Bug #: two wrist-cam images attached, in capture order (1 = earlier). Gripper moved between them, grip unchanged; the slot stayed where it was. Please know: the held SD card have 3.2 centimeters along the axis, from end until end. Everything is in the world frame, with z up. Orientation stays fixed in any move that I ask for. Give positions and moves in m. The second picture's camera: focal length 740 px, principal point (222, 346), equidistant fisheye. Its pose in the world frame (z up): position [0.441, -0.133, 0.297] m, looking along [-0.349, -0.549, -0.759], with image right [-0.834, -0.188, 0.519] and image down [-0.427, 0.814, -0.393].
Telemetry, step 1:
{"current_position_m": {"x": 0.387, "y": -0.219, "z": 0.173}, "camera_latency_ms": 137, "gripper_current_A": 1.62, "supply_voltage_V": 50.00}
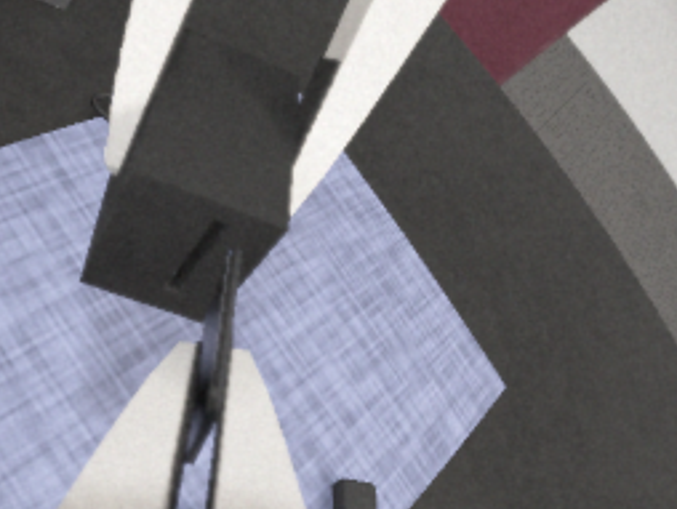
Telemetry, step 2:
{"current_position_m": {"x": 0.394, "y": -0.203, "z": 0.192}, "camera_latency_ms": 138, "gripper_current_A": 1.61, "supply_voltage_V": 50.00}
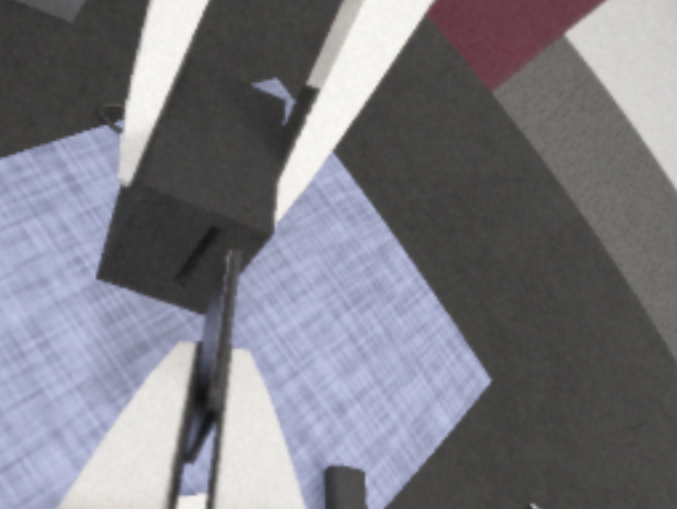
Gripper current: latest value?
1.61 A
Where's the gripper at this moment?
{"x": 0.394, "y": -0.203, "z": 0.192}
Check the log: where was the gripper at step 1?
{"x": 0.387, "y": -0.219, "z": 0.173}
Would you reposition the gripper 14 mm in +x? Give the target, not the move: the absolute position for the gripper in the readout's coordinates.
{"x": 0.408, "y": -0.203, "z": 0.192}
